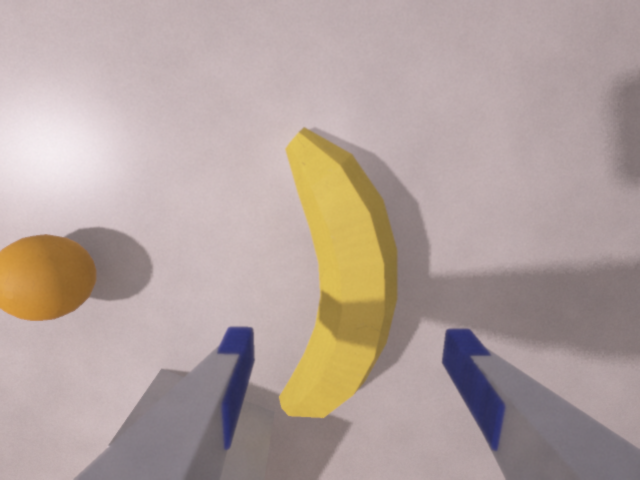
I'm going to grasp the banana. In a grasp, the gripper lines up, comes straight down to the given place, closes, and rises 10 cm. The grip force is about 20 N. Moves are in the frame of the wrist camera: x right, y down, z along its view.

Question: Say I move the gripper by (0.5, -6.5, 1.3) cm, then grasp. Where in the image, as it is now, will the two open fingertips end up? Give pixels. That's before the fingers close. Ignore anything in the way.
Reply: (277, 137) and (444, 140)

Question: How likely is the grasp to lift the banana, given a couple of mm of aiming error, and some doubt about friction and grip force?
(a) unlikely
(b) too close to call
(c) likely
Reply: a

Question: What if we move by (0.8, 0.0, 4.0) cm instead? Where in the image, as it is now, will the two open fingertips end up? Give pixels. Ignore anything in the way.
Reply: (291, 315) and (426, 316)

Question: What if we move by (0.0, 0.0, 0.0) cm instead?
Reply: (254, 344) and (442, 346)

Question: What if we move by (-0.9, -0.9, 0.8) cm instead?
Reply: (232, 309) and (407, 311)

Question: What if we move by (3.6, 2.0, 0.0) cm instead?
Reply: (376, 413) and (563, 414)
